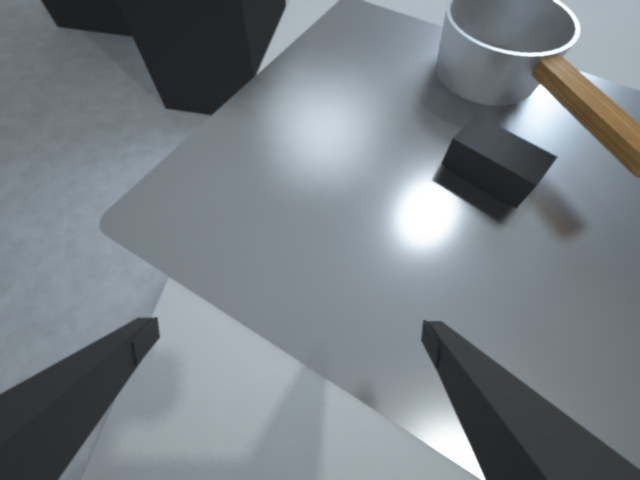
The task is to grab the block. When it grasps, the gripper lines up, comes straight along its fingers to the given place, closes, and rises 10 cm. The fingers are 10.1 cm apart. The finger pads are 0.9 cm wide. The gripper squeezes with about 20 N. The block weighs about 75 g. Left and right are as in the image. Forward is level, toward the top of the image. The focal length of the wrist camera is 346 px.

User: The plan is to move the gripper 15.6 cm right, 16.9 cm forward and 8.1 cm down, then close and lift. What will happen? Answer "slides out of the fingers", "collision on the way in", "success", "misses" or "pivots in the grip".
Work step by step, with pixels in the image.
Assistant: Open fingertips: (431, 151) and (552, 153)
Their height above the table: 1.9 cm
Way in: clear.
The fingers overlap it by 2.1 cm from their tips.
Width at the pads: 5.7 cm
Once gripped, the pads press on it about 10° from head-on.
Weight: about 75 g
Center of mass: (495, 160)
The pads can hold that.
Answer: success

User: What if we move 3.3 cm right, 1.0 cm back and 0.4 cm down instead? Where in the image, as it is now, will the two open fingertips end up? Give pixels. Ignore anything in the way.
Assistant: (244, 357) and (508, 360)

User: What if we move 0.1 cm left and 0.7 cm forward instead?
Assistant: (160, 308) and (416, 311)

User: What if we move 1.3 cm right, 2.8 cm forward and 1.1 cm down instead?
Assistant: (211, 272) and (435, 275)

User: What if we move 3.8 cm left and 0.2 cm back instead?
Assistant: (56, 331) and (322, 334)

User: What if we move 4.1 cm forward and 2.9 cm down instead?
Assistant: (199, 263) and (395, 266)

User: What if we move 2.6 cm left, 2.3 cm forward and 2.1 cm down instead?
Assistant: (132, 290) and (347, 293)

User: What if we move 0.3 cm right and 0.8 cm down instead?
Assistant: (174, 332) and (424, 335)

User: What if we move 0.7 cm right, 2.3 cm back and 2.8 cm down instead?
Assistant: (189, 398) and (427, 401)
